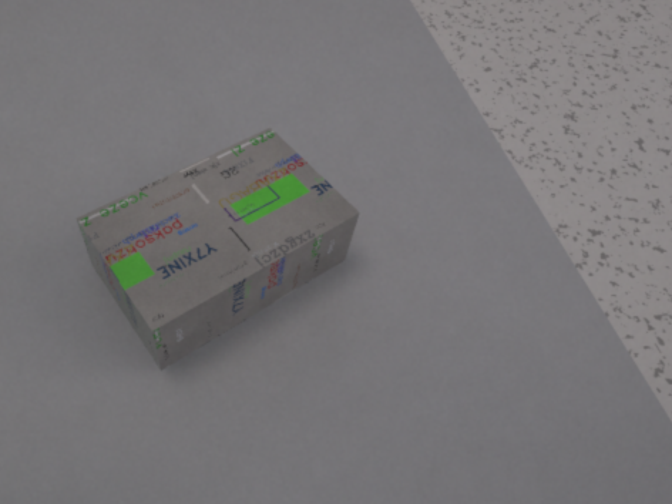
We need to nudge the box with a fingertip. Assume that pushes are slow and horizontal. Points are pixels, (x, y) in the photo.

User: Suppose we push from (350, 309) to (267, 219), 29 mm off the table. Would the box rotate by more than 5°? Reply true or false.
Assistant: true
